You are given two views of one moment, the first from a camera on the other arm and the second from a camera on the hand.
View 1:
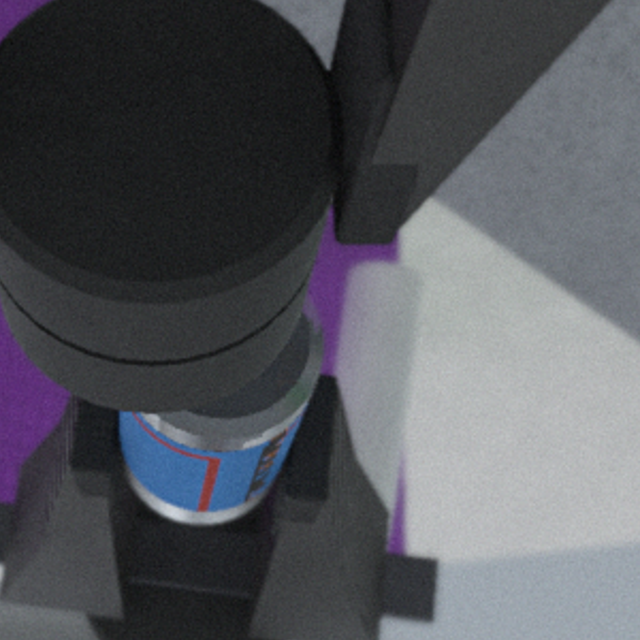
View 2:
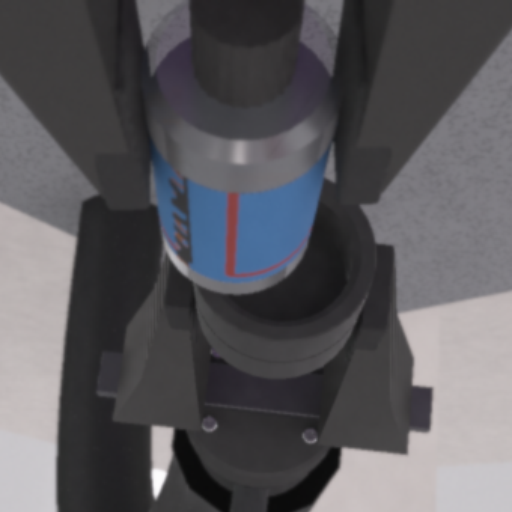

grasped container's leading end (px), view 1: [223, 335]
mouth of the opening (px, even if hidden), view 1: [151, 269]
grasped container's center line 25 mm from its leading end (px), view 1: [210, 399]
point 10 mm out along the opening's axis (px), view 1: [151, 305]
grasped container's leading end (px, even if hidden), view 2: [235, 229]
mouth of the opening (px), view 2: [283, 252]
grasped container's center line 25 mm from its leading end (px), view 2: [239, 160]
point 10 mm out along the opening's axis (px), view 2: [286, 231]
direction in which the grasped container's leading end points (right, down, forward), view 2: [0.01, 0.28, 0.96]
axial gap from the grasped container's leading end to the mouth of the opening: 14.2 mm
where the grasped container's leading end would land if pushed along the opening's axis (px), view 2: [235, 258]
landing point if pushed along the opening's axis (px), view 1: [229, 287]
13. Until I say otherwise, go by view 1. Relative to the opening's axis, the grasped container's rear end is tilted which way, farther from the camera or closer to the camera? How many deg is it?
1° farther
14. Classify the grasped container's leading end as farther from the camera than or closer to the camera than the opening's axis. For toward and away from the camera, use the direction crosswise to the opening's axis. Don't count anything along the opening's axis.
closer
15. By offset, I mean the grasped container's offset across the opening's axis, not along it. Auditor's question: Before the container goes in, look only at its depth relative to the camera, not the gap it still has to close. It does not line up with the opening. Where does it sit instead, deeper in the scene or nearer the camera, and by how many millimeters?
Nearer the camera, 1.7 mm
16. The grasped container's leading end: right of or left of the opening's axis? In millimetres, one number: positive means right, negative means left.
9.2
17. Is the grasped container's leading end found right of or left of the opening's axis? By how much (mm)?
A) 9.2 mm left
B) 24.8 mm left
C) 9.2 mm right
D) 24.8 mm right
C
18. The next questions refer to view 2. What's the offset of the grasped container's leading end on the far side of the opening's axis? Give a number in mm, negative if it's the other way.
-1.9
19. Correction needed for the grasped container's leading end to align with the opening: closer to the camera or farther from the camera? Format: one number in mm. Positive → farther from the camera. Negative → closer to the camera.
1.9
